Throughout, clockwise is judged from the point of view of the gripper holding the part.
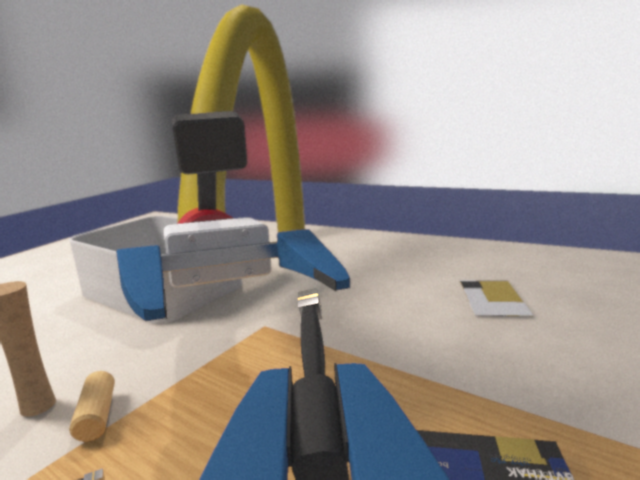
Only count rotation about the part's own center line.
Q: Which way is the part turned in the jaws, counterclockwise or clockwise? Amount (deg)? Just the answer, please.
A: 11° counterclockwise
